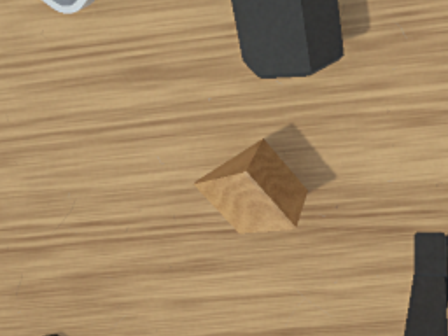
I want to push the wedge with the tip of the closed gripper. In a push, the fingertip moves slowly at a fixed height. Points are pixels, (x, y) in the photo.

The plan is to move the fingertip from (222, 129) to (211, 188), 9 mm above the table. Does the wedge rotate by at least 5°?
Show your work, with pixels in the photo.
In the photo, it goes mostly down.
The center of mass is at (255, 191).
The push's line passes left of the center of mass.
Pushing down, left of the center of mass, turns it counterclockwise.
Answer: Yes.
